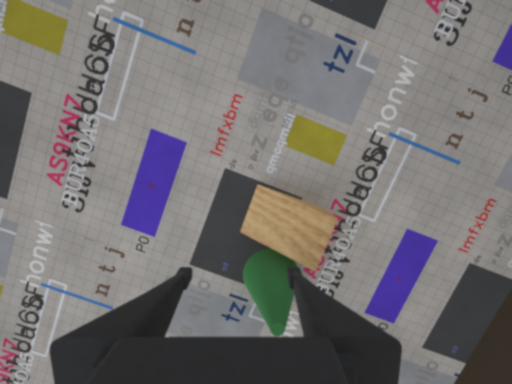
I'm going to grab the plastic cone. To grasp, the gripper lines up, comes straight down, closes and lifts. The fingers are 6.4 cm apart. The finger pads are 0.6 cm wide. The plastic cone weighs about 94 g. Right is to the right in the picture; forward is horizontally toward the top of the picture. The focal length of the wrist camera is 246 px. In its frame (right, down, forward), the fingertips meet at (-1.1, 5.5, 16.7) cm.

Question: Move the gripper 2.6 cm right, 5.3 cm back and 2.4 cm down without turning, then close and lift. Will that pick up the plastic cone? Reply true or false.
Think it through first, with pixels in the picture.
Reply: Open fingertips: (234, 319) and (313, 319)
Their height above the table: 7.6 cm
Way in: clear.
The fingers overlap it by 0.9 cm from their tips.
Width at the pads: 1.6 cm
Once gripped, the pads press on it about 15° from head-on.
Weight: about 94 g
Center of mass: (272, 287), 0.1 cm horizontally from the middle of where it's gripped
The pads can hold that.
Answer: true
